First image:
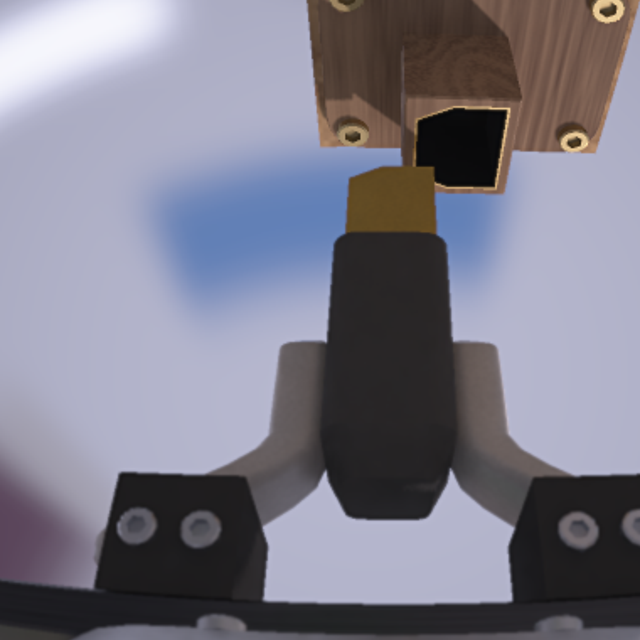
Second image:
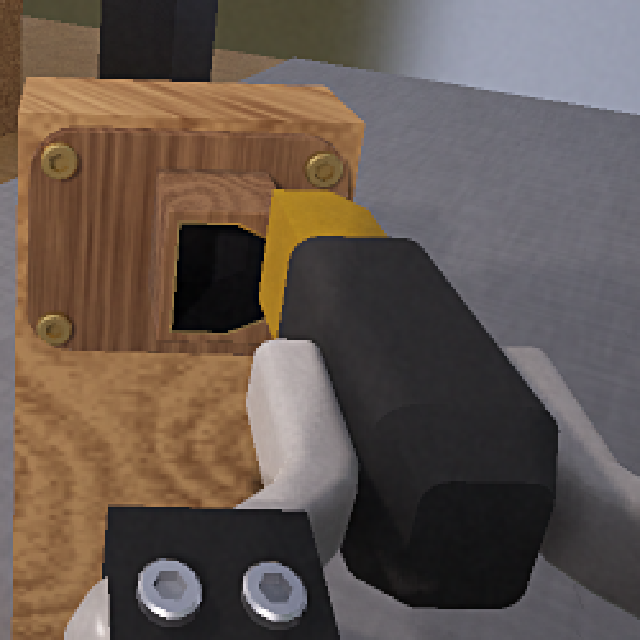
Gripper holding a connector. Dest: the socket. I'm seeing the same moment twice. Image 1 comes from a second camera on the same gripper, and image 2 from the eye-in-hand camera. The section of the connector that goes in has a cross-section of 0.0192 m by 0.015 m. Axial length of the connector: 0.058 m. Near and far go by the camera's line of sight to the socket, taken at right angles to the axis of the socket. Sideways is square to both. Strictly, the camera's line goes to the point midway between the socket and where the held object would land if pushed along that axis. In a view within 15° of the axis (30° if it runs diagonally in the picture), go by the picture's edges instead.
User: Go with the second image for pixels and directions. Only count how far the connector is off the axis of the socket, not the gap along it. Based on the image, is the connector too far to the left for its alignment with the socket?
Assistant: No
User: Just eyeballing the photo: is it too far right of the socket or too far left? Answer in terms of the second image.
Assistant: It's too far right.
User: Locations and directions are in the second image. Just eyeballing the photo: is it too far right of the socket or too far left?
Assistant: It's too far right.
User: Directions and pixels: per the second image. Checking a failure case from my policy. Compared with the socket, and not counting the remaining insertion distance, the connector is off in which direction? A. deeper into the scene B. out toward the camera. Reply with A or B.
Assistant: B
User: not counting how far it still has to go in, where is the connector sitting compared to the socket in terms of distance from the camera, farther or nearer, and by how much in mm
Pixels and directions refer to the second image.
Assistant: nearer, 2.3 mm
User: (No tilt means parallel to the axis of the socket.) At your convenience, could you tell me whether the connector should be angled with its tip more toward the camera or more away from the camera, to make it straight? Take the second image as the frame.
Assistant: Away
